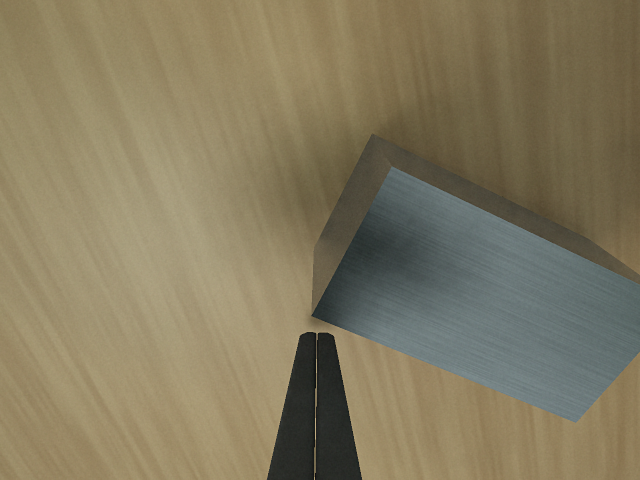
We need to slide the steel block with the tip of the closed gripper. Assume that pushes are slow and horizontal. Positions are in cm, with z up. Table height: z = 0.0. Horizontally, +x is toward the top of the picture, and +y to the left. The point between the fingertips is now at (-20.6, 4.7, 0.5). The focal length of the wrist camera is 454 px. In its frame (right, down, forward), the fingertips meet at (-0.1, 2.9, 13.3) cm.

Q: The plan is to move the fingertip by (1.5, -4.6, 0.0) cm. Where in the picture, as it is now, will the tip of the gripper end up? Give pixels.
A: (479, 291)

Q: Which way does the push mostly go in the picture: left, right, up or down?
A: right

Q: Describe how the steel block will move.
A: It slides, and turns counterclockwise by about 25° (seen from above).

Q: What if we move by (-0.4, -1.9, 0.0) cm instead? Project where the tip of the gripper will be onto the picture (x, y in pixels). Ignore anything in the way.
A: (380, 350)
